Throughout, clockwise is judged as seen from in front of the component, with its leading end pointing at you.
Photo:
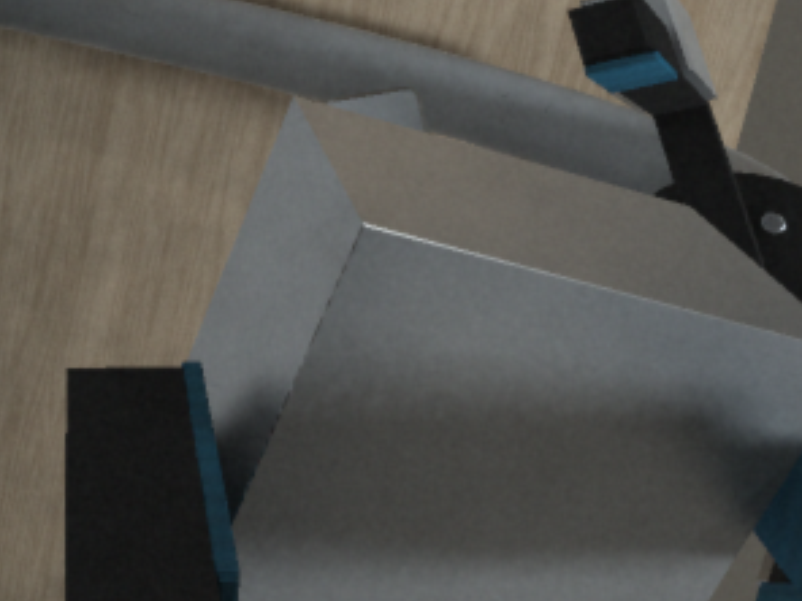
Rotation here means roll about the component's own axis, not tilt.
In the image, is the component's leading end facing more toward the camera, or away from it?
away

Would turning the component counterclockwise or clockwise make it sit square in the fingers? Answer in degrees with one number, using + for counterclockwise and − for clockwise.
-16.6

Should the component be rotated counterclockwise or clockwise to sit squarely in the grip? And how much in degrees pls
clockwise, 16.6°
